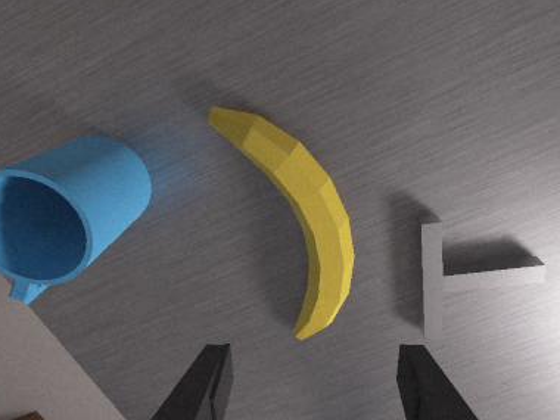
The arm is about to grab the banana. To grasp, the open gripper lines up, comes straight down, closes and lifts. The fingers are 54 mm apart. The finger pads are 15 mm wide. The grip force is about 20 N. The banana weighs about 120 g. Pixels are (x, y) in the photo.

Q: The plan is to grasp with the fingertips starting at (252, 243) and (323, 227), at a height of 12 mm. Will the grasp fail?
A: Yes
